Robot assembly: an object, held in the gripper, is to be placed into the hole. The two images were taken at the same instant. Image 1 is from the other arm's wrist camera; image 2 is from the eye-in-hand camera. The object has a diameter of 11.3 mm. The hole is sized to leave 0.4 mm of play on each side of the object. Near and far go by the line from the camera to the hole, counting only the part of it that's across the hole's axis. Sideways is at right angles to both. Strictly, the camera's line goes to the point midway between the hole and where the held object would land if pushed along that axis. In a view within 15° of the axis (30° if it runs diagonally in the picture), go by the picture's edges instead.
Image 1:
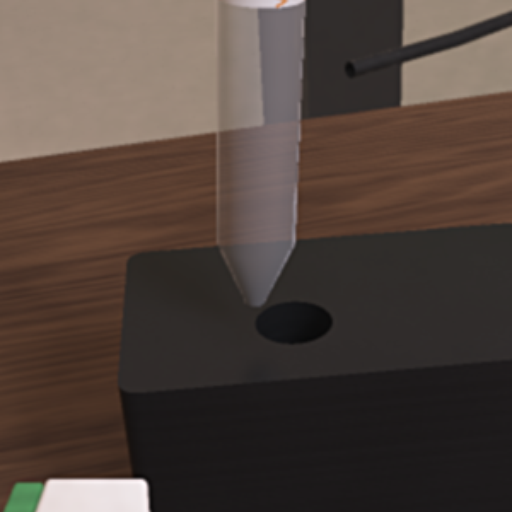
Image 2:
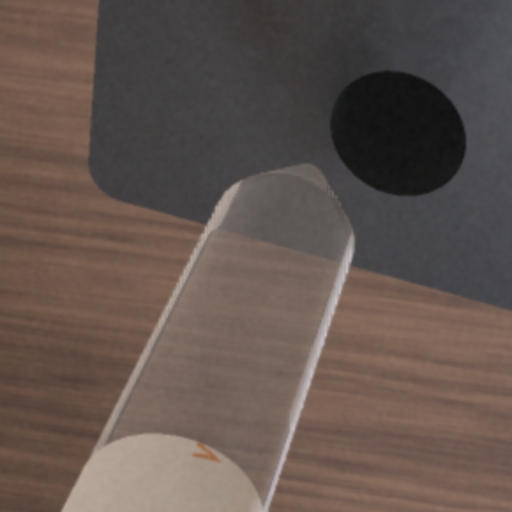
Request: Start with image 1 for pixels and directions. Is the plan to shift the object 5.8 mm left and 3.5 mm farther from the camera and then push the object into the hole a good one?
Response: Not yet. That move goes the wrong way. Swing the object's rear end 4° left, pivoting on its leading end. Move the object 5.8 mm right and 3.5 mm farther from the camera. Then push it straight in.
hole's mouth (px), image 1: (293, 322)
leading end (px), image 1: (254, 301)
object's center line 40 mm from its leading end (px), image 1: (259, 36)
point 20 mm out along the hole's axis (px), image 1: (289, 207)
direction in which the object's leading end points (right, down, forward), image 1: [-0.03, 0.87, 0.49]
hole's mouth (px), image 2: (398, 135)
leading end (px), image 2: (307, 178)
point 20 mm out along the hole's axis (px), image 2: (342, 246)
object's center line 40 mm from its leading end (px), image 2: (191, 457)
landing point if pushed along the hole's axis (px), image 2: (326, 146)
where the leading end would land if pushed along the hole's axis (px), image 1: (256, 336)
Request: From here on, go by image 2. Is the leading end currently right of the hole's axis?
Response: no
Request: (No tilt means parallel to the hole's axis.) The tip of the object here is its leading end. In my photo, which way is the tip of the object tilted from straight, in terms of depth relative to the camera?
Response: Away from the camera
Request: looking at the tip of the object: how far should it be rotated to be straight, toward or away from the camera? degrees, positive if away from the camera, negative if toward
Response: -2°
